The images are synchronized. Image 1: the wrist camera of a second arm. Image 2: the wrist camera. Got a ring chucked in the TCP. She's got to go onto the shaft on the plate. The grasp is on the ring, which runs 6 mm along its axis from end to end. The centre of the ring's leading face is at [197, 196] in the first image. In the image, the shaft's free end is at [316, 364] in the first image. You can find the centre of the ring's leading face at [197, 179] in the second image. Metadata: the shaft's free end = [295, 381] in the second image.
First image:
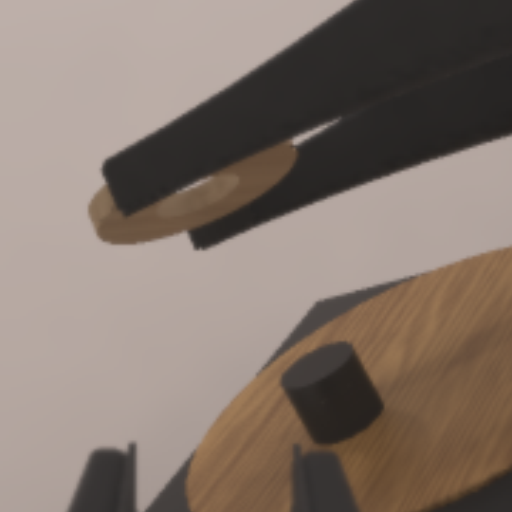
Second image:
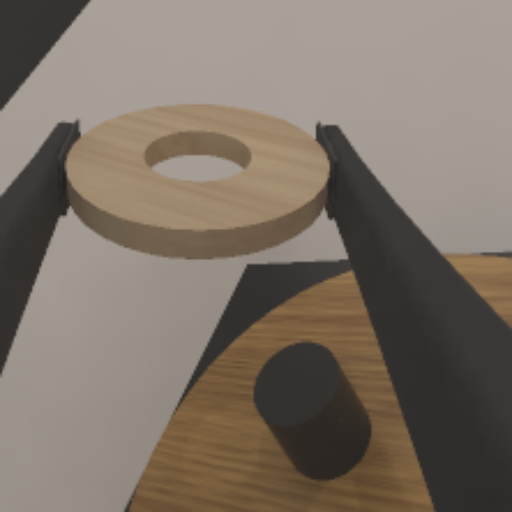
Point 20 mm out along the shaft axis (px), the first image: [279, 299]
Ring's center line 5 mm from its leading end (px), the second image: [197, 158]
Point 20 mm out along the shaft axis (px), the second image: [255, 317]
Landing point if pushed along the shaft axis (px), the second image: [303, 355]
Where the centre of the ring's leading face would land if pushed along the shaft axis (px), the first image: [295, 369]

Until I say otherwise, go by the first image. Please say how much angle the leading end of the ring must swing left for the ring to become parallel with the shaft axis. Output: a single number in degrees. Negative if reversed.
-6

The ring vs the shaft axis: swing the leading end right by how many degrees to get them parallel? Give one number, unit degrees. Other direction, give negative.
6

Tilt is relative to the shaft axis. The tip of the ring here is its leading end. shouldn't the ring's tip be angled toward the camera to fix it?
no

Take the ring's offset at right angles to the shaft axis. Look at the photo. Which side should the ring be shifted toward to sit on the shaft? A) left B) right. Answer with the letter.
B

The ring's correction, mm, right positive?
5 mm

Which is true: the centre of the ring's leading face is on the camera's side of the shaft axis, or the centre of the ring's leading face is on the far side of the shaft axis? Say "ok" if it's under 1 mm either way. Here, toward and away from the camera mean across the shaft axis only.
Far side

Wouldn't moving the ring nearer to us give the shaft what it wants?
Yes

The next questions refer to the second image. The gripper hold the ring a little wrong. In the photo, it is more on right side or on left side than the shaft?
Right side
